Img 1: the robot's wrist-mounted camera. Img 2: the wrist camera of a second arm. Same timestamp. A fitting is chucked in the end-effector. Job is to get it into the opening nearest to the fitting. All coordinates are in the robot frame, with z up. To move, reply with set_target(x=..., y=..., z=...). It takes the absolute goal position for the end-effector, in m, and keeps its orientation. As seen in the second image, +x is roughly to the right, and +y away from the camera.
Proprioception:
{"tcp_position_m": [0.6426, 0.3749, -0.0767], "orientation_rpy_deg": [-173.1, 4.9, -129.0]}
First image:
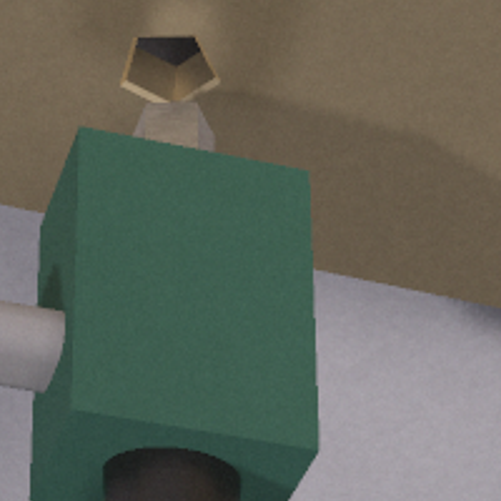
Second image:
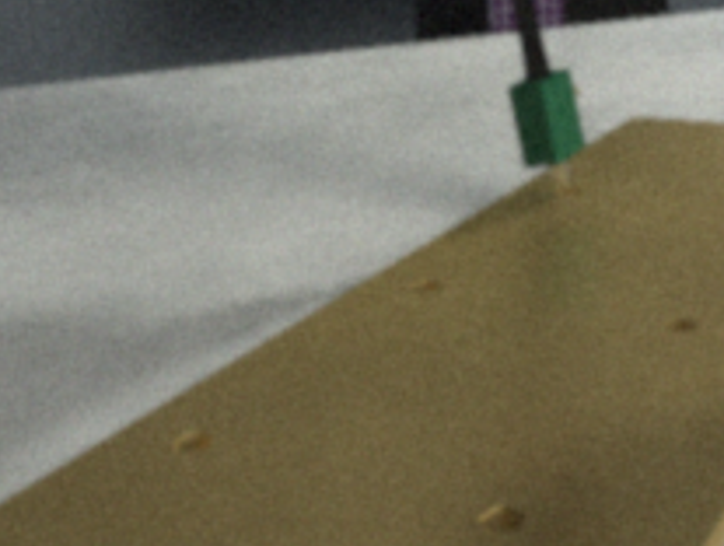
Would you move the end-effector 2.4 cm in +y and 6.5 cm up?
set_target(x=0.6426, y=0.3989, z=-0.0117)
